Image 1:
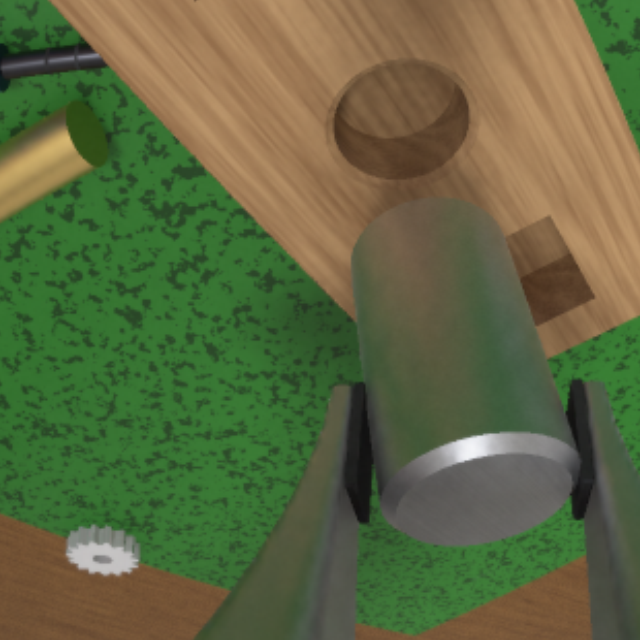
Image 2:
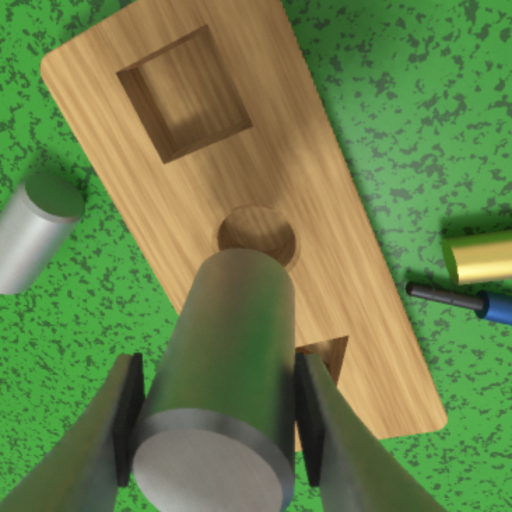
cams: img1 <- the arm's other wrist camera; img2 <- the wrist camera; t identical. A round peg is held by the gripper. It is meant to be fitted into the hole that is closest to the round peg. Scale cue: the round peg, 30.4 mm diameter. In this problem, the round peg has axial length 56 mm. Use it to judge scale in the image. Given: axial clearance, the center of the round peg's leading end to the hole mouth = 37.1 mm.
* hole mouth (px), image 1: (403, 128)
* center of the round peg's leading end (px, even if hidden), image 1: (427, 254)
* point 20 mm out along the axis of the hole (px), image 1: (414, 177)
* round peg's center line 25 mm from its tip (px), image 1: (449, 349)
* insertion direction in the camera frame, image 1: [-0.21, -0.74, 0.64]
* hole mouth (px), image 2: (255, 244)
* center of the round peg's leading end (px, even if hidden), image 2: (244, 288)
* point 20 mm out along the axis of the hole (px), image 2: (249, 274)
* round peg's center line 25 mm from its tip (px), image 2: (231, 350)
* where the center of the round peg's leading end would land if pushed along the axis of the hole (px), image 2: (255, 230)
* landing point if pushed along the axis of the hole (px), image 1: (405, 151)

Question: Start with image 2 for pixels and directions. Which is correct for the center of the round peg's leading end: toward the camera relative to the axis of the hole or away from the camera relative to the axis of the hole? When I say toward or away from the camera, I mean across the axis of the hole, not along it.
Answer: toward

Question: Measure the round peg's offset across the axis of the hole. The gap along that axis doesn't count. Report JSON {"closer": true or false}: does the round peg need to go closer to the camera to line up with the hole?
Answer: {"closer": false}
